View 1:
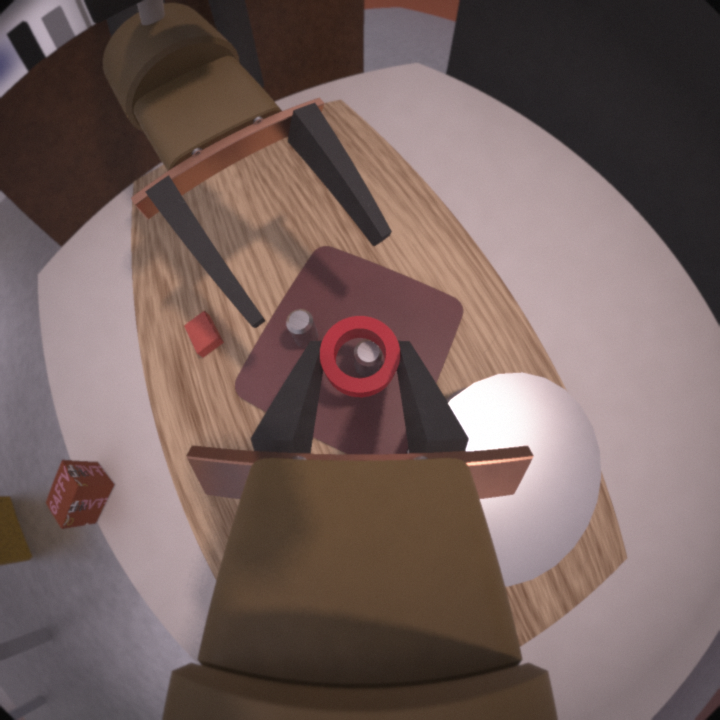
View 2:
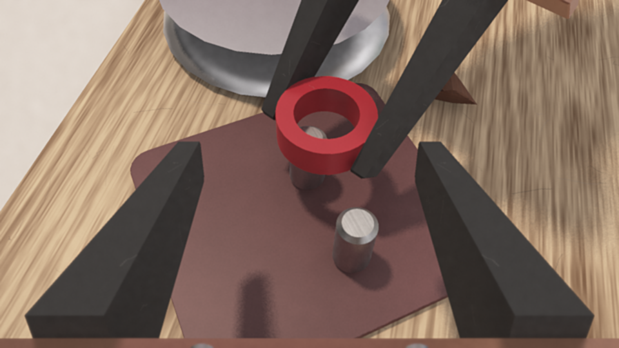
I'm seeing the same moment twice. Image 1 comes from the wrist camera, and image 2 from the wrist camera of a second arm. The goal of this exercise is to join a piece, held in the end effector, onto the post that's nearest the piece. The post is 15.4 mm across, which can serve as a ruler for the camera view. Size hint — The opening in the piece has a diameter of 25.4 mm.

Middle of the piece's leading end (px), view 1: (359, 360)
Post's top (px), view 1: (368, 351)
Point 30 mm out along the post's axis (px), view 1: (370, 330)
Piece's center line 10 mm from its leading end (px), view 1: (359, 354)
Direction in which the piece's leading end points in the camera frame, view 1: [0.00, 0.29, 0.96]
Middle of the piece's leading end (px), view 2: (325, 135)
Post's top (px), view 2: (308, 137)
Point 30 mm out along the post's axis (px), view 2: (309, 84)
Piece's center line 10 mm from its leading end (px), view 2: (326, 119)
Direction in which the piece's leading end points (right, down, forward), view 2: [-0.02, 0.56, 0.83]
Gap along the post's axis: 0.2 mm
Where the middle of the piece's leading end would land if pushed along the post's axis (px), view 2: (325, 135)
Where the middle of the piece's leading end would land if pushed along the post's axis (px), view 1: (359, 360)

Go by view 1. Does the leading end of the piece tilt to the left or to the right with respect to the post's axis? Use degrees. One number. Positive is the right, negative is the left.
0

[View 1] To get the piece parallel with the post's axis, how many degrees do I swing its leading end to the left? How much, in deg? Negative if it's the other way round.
0

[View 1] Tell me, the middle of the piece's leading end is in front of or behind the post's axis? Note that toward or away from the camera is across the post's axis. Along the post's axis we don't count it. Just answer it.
In front
